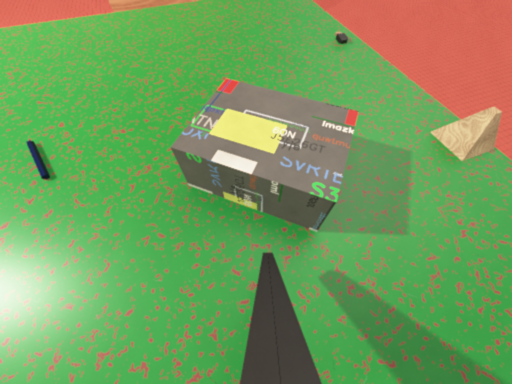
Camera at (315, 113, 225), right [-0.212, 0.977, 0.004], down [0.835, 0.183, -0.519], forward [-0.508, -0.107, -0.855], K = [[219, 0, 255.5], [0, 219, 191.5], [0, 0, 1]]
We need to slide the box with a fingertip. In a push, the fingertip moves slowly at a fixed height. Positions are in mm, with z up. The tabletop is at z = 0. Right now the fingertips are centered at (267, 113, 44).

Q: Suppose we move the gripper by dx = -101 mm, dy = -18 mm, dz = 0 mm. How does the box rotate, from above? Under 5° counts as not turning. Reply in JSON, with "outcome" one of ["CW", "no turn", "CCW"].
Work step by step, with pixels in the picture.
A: The push goes from (267, 257) to (268, 159).
In the picture, it goes mostly up.
The center of mass is at (268, 150). Projected to the push's height, it's at (269, 143).
The push's line passes through the center of mass.
Pushing up, through the center of mass, slides it with almost no turn.
Answer: {"outcome": "no turn"}
